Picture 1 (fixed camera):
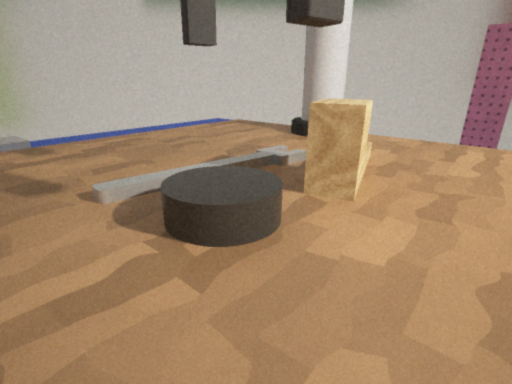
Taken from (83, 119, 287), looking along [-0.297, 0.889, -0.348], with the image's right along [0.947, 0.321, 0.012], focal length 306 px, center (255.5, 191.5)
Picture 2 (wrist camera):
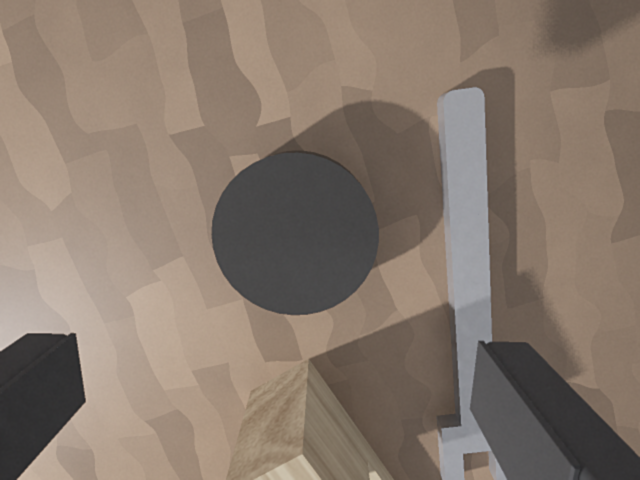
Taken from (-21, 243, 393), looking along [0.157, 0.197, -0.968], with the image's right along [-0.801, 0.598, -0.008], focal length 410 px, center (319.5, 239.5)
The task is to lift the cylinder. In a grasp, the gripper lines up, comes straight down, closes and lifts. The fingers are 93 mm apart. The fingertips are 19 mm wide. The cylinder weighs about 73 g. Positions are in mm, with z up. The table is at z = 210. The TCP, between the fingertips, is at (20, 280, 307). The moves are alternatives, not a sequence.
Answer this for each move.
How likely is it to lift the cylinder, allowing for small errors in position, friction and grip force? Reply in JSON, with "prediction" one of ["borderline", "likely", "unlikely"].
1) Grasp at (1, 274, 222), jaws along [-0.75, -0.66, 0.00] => {"prediction": "likely"}
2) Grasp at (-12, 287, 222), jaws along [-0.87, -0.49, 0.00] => {"prediction": "unlikely"}
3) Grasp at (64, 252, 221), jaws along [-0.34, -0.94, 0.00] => {"prediction": "unlikely"}
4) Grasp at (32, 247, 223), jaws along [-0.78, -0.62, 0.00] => {"prediction": "borderline"}
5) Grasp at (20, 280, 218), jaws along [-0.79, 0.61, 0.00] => {"prediction": "likely"}
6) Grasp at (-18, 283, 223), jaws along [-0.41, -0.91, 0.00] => {"prediction": "unlikely"}
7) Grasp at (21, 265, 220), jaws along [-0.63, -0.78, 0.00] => {"prediction": "likely"}
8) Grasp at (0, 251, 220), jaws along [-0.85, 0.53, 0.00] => {"prediction": "likely"}
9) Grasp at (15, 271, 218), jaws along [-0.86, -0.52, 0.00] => {"prediction": "likely"}
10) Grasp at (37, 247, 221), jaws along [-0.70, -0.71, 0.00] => {"prediction": "unlikely"}
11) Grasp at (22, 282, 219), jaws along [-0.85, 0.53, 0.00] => {"prediction": "likely"}
